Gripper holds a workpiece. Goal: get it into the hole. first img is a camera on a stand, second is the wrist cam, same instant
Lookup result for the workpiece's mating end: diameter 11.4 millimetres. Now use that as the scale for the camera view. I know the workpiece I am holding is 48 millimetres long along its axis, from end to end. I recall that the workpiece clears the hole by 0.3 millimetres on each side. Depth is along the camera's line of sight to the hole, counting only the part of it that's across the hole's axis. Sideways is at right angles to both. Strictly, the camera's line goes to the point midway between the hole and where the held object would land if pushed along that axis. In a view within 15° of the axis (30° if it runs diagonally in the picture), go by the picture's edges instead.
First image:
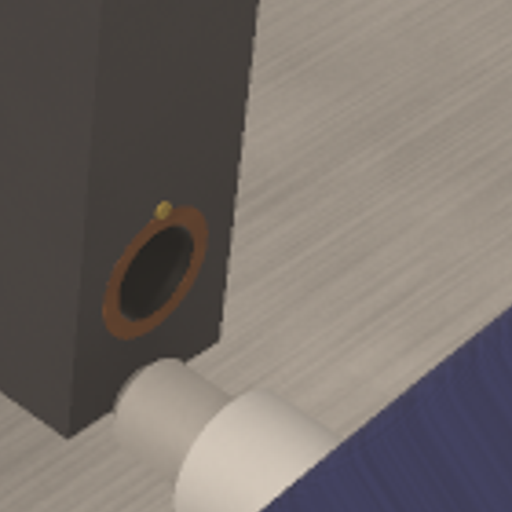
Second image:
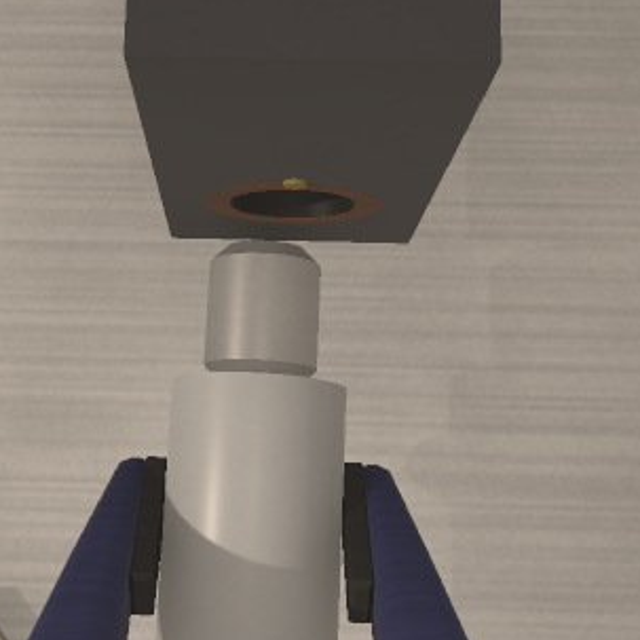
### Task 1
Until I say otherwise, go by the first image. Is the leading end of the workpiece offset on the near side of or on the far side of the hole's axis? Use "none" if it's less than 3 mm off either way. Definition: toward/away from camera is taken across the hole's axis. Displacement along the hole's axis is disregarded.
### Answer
far side
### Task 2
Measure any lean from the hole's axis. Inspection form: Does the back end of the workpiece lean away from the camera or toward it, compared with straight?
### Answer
The back end leans 2° toward the camera.
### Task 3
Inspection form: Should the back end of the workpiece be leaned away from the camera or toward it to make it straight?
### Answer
The back end should be leaned 2° away from the camera.
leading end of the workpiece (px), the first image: (139, 395)
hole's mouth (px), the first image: (155, 273)
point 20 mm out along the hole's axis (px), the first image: (295, 365)
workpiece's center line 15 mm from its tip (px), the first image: (237, 464)
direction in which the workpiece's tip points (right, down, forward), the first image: [-0.68, -0.45, 0.58]
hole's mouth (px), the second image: (292, 204)
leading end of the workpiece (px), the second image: (266, 249)
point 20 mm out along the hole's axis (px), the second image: (288, 421)
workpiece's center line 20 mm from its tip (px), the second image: (256, 445)
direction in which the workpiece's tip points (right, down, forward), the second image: [0.06, -0.96, 0.28]
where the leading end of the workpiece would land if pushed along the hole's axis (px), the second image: (266, 237)
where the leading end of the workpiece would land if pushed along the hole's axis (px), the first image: (131, 389)
